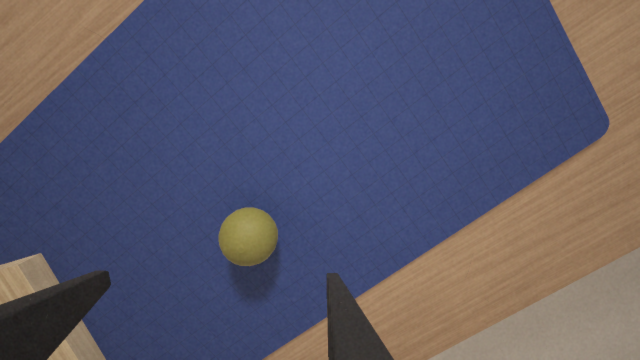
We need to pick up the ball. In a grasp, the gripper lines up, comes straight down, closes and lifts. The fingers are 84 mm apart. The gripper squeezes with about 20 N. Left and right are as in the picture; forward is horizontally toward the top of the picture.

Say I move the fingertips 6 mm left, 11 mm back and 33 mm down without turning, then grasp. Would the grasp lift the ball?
No.

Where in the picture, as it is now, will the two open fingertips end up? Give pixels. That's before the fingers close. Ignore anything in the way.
(150, 258) and (313, 260)

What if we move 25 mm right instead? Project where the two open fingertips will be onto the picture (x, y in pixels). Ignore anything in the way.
(174, 277) and (390, 280)

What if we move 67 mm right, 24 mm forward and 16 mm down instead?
(285, 205) and (483, 208)

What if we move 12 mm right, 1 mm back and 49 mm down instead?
(196, 228) and (345, 230)
